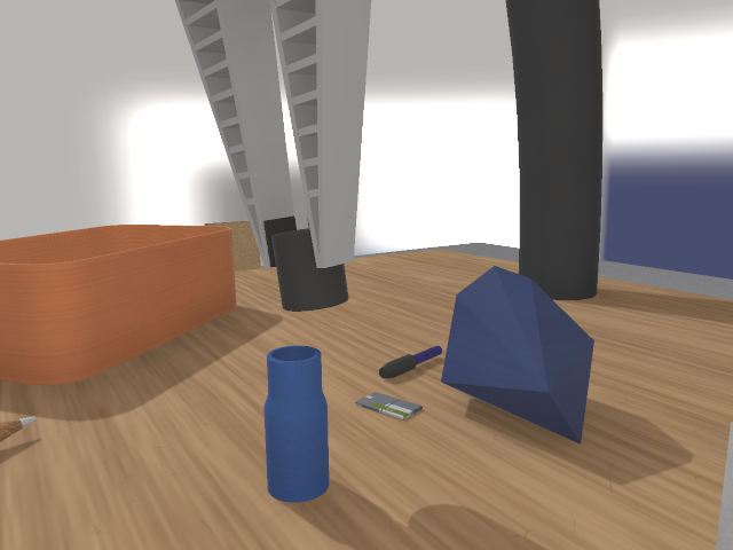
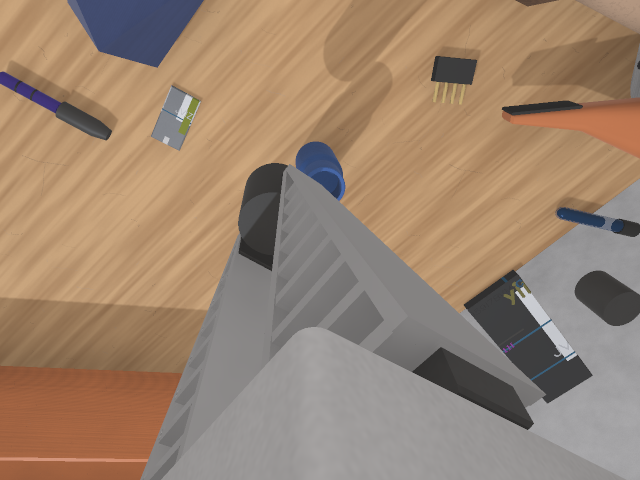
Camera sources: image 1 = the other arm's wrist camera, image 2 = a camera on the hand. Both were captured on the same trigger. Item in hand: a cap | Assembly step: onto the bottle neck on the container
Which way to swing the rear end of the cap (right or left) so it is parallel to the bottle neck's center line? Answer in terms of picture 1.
right
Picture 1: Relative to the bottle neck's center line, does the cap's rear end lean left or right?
left
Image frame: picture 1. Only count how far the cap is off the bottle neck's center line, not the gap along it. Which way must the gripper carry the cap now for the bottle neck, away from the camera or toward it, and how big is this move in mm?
Toward the camera, 20.6 mm.
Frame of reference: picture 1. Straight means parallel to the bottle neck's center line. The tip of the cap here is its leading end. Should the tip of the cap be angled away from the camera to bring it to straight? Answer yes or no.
yes
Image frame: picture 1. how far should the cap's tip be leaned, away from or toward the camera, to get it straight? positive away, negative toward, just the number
+3°
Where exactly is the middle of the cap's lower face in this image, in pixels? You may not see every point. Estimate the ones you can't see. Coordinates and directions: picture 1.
(315, 303)
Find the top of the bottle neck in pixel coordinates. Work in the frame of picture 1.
(294, 353)
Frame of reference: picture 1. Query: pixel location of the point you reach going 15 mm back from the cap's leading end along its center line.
(310, 266)
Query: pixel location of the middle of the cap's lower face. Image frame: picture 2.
(276, 192)
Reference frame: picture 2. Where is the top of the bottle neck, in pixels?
(324, 188)
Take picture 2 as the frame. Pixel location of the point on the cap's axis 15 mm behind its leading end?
(275, 207)
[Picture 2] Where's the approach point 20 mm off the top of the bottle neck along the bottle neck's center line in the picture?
(329, 201)
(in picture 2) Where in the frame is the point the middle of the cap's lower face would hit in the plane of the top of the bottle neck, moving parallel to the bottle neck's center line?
(276, 183)
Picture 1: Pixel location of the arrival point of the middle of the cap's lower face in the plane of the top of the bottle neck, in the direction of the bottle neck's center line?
(316, 336)
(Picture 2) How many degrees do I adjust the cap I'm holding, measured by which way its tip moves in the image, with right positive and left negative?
-2°
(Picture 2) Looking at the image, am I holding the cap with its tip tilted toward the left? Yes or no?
No
